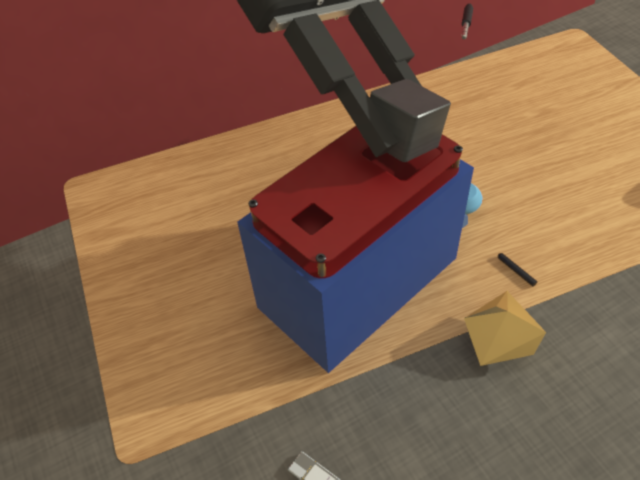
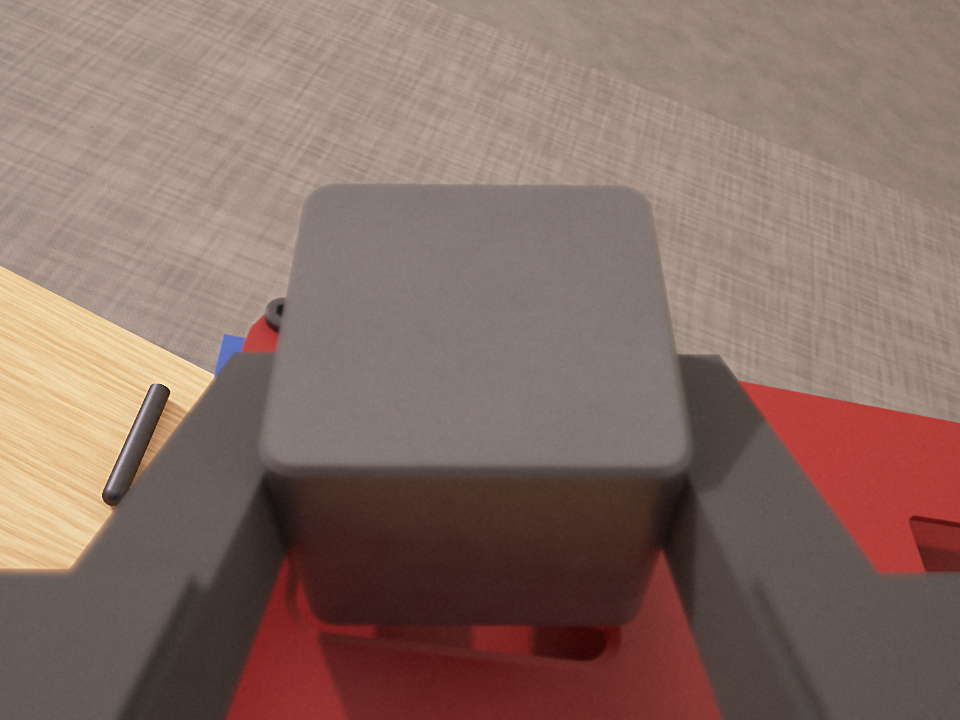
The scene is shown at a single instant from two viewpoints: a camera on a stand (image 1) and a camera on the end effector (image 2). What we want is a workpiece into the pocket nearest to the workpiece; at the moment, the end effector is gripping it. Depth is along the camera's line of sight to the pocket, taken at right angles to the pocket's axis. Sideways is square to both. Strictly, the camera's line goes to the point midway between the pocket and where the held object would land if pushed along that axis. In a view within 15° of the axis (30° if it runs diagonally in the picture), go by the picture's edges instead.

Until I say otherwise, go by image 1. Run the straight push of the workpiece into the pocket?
No. Swing the workpiece's top 9 degrees left and 13 degrees towards the camera, pivoting on its bottom. Move the workpiece 1.3 mm right and 1.3 mm towards the camera. Then push it straight in.
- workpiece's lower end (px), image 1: (400, 141)
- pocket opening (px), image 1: (401, 151)
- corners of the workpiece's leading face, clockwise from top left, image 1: (361, 136), (396, 122), (438, 146), (403, 163)
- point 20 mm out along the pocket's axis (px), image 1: (402, 131)
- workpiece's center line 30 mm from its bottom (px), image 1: (409, 104)
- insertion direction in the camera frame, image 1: [0.05, 0.63, 0.78]
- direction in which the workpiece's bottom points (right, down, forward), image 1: [-0.13, 0.76, 0.63]
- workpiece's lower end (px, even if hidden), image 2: (476, 482)
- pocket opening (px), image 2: (461, 501)
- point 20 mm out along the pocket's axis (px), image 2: (501, 425)
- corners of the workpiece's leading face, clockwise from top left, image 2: (343, 366), (609, 368), (638, 622), (312, 621)
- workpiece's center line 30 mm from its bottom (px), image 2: (476, 343)
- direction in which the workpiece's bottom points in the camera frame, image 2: [-0.01, 0.64, 0.77]
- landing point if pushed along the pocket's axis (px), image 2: (460, 512)
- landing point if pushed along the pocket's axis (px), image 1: (399, 150)
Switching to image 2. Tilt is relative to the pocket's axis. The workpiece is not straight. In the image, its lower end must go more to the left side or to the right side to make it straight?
left
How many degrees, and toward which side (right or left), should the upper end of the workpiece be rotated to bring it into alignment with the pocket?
14° to the right
